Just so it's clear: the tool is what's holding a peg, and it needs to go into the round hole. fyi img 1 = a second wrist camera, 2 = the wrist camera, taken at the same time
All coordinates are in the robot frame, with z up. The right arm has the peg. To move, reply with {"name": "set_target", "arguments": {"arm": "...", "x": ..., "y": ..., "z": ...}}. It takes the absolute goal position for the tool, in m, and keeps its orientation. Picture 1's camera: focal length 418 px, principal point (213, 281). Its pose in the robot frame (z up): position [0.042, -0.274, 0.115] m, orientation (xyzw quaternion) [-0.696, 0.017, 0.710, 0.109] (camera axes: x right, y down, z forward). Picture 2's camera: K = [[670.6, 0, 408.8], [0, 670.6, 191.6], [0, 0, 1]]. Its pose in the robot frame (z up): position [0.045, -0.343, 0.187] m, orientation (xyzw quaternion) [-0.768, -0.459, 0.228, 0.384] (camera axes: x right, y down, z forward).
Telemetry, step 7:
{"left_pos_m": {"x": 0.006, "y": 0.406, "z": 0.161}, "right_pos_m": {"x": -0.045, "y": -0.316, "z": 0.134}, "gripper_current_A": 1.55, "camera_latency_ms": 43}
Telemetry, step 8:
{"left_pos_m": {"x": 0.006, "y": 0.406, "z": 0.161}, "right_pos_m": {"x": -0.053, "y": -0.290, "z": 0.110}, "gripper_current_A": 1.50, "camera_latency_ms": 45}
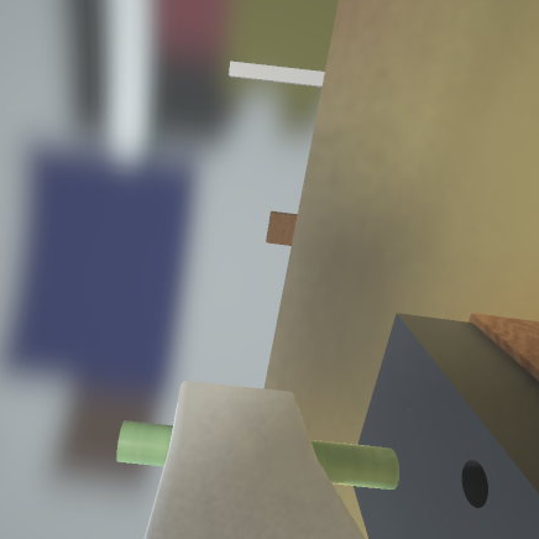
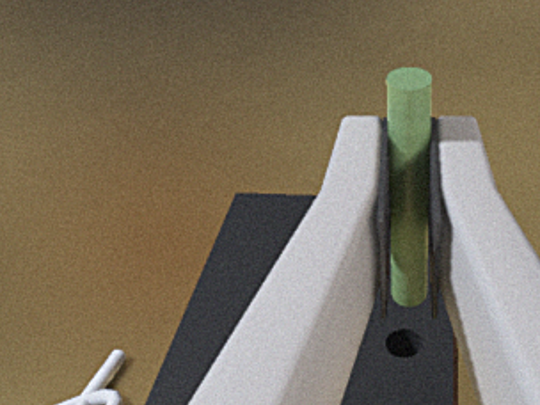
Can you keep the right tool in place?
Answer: {"name": "set_target", "arguments": {"arm": "right", "x": -0.053, "y": -0.290, "z": 0.110}}
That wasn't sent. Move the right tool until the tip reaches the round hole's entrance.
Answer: {"name": "set_target", "arguments": {"arm": "right", "x": -0.054, "y": -0.291, "z": 0.092}}
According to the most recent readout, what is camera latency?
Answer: 45 ms
